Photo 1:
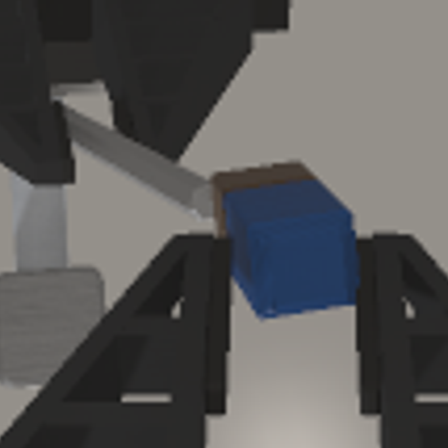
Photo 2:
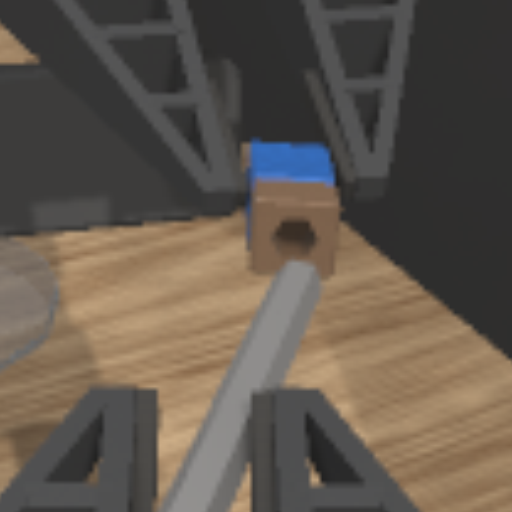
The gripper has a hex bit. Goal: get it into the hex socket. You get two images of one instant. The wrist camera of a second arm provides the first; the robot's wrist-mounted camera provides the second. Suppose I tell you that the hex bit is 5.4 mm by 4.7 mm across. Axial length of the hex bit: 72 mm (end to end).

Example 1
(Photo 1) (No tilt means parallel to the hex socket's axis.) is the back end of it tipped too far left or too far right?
left
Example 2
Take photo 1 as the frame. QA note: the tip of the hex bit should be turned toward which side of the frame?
Left
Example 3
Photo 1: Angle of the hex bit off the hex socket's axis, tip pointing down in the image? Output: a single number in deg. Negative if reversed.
-1
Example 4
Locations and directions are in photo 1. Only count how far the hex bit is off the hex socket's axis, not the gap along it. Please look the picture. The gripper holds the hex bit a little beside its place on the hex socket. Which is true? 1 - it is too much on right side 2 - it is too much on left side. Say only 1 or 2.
2
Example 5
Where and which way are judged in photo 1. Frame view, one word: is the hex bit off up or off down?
down
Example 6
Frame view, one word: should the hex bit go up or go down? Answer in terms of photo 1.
up
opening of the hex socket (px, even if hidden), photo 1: (260,208)
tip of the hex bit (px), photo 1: (208,203)
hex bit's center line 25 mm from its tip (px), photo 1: (142,166)
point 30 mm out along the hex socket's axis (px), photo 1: (215,151)
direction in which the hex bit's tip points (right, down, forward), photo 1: [0.42, 0.16, -0.89]
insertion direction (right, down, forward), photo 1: [0.21, 0.18, -0.96]
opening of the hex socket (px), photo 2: (294,239)
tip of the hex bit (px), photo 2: (299,281)
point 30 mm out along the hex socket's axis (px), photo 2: (309,340)
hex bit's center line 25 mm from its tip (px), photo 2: (254,378)
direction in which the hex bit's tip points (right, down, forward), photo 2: [0.21, -0.35, 0.91]
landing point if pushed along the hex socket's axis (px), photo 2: (286,188)
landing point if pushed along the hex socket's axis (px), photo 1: (251,266)
